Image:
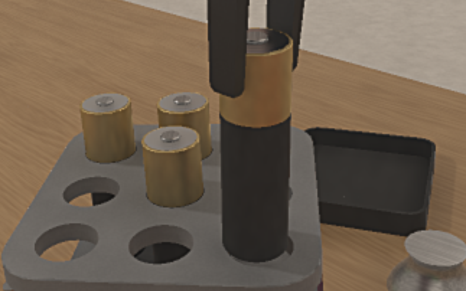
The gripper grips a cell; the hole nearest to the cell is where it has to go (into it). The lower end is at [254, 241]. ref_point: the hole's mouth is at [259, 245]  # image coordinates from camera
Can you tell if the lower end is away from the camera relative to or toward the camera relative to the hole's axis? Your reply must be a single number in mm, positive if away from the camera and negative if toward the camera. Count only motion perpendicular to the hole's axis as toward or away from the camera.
1

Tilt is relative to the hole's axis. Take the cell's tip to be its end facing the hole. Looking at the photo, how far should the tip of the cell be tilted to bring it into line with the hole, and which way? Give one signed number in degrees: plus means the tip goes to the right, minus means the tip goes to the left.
2°

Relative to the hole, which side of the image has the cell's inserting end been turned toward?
Left

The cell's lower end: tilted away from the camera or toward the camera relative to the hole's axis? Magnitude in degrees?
away, 3°

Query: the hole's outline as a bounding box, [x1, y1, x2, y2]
[226, 226, 293, 266]

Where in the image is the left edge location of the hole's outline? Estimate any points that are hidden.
[226, 246]

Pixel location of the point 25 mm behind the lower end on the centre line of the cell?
[254, 175]

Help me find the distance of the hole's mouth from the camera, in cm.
23.3 cm

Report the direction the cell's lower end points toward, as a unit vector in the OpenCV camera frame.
[0.04, 0.92, 0.39]

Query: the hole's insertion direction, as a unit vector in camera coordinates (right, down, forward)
[0.08, 0.94, 0.33]

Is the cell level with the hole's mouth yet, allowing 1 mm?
yes

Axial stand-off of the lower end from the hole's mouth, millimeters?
1 mm

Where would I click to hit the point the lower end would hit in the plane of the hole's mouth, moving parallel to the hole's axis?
[254, 243]
